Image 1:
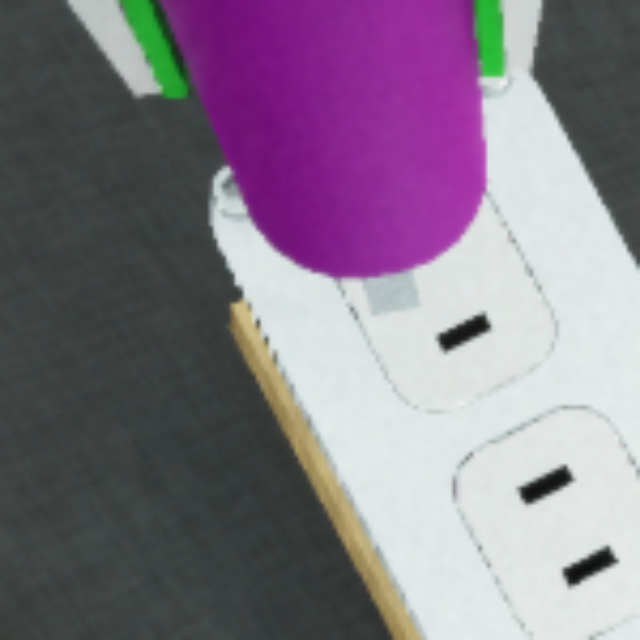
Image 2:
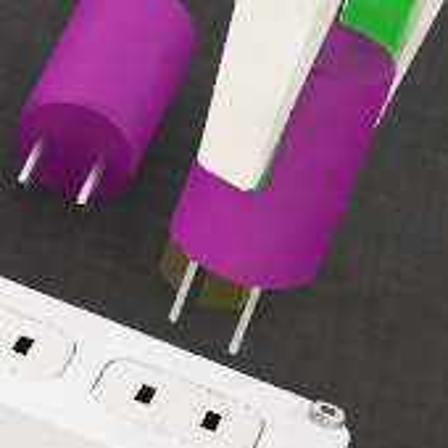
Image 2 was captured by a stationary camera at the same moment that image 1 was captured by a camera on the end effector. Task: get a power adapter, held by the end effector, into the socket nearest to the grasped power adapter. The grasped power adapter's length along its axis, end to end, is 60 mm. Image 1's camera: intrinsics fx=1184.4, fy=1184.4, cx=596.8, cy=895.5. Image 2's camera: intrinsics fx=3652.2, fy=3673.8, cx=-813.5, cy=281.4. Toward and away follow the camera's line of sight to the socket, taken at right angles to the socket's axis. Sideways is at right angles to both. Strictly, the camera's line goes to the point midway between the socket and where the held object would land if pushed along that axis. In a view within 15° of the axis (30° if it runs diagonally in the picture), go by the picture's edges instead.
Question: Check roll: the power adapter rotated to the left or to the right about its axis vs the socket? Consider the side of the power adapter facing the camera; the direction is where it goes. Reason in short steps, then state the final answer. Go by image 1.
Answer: Across its tip, its midline runs from (360,263) to (410,254)
Matched to the socket, that would run from (363,270) to (407,248)
So it's rolled about 17° to the left
=> Left
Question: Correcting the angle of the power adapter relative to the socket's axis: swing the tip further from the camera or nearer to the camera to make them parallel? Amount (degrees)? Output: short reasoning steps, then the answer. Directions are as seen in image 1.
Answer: If it were straight, the power adapter would be seen about 32° from end-on
It's seen about 32° from end-on
Its rear end leans 32 - 32 = 0°
=> 0°
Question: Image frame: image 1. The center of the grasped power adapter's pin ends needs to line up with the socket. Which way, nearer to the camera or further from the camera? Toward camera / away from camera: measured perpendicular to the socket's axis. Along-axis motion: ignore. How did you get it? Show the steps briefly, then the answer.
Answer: Image 1: tip at (385,259), socket at (442,292)
Image 2: tip at (209,333), socket at (178,407)
Let g be the gap along the axis, d the offset away from image 1's camera, and s the offset to the right in image 1
s ≈ -6.5 mm
In image 1 it looks 4.6 mm out along the axis: 0.5 g + 0.87 d + 0.03 s = 4.6
In image 2 it looks 14.7 mm out along the axis: 0.9 g - 0.15 d - 0.41 s = 14.7
Solving: g = 13.0 mm, d = -2.0 mm
=> Further
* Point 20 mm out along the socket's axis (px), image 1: (427,200)
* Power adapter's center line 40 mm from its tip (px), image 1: (324,6)
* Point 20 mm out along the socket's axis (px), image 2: (214,315)
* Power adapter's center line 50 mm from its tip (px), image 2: (303,93)
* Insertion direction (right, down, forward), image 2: [-0.20, 0.86, 0.48]
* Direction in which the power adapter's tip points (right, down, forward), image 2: [-0.20, 0.86, 0.48]
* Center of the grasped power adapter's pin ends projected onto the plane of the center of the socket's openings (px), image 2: (185,393)
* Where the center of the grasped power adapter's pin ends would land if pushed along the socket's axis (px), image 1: (398,314)
